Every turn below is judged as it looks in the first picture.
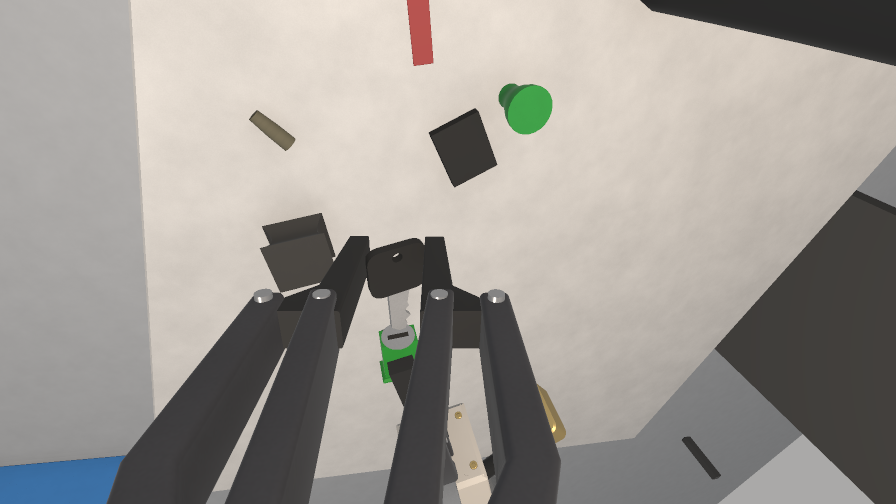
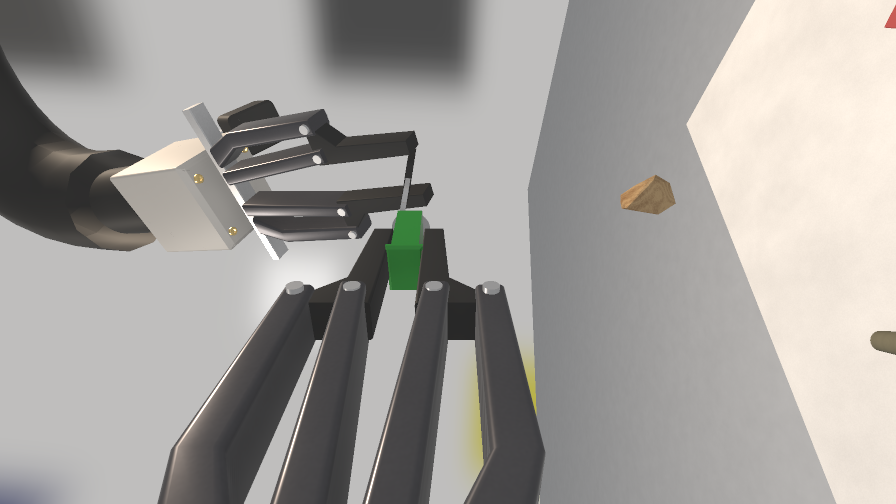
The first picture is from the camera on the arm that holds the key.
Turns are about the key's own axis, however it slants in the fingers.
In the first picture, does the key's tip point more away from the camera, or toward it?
away
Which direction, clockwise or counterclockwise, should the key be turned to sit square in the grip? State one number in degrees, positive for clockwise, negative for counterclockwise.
25
